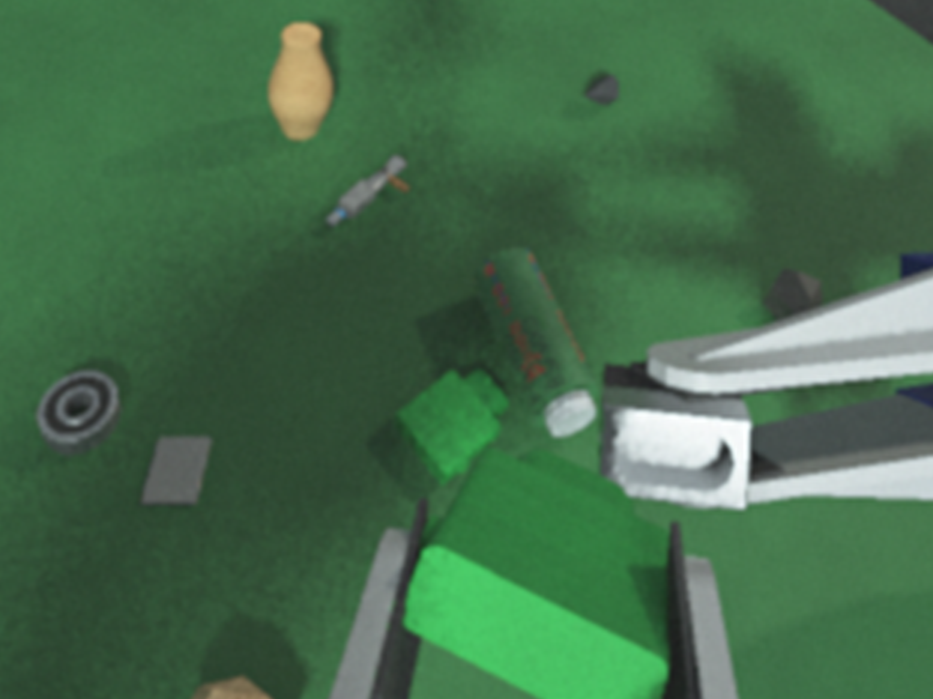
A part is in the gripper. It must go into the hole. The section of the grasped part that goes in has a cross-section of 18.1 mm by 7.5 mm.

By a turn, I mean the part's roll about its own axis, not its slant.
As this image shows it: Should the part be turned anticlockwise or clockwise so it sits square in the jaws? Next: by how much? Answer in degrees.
16.4° anticlockwise
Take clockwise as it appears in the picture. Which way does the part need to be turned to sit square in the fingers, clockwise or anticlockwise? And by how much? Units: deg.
16.4° anticlockwise
